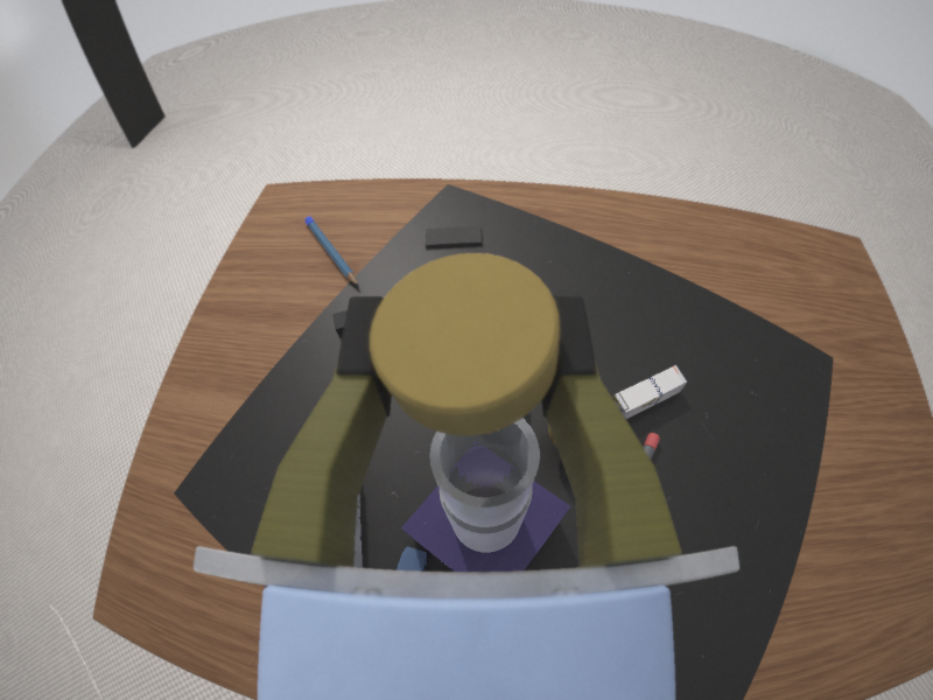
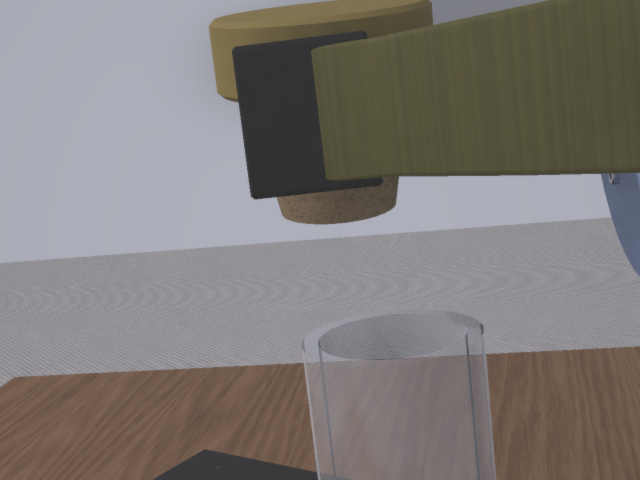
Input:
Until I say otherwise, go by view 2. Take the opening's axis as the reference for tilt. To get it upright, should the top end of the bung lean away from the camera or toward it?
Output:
away

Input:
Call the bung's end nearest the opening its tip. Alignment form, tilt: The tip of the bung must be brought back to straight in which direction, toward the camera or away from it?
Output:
The tip must be brought back 6° toward the camera.

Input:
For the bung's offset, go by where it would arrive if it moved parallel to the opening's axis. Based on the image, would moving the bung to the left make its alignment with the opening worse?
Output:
Yes

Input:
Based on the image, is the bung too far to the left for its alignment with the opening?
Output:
Yes

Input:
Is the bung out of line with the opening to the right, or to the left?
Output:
left
